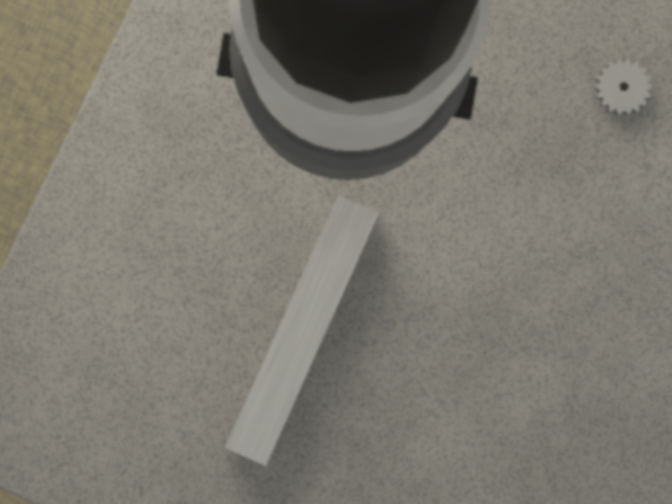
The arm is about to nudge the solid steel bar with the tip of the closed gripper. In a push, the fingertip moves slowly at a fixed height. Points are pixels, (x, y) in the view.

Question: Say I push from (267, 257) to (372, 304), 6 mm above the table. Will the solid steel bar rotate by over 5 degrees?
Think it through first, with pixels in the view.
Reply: In the view, it goes mostly right.
The center of mass is at (302, 328).
The push's line passes above the center of mass.
Pushing right, above the center of mass, turns it clockwise.
Answer: Yes
